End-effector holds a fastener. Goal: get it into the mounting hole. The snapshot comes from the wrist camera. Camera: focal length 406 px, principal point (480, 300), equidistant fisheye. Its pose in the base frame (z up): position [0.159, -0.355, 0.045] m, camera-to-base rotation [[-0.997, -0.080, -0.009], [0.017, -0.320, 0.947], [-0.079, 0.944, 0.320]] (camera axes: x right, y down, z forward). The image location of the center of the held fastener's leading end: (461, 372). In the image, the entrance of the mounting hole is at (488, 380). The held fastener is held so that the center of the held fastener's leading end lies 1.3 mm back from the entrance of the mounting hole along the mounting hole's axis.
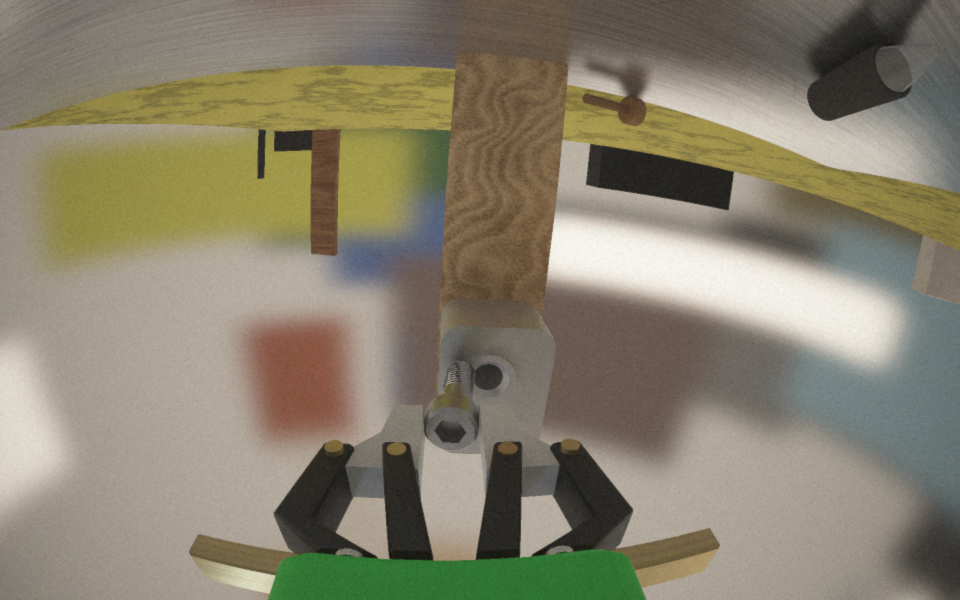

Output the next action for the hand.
Swing the fastener's back end 6.4° right, pivoting on its leading end. Shift the fastener 9.3 mm right and 5.1 mm away from the camera. Then guide it straight in.
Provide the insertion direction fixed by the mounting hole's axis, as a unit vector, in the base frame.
[0.08, 1.00, 0.00]
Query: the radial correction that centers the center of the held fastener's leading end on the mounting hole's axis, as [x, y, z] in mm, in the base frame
[-10.0, 0.8, 3.4]
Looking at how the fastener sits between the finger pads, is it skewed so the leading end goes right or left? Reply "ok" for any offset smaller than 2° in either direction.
Right
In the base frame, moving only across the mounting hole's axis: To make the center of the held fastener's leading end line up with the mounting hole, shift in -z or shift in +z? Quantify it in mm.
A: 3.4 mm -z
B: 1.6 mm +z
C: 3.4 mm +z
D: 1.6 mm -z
C
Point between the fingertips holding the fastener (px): (451, 419)
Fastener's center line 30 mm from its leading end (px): (451, 422)
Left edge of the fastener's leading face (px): (447, 373)
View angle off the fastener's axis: 29.2°
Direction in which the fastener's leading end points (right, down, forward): [0.05, -0.32, 0.95]
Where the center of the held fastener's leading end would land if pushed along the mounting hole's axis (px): (461, 370)
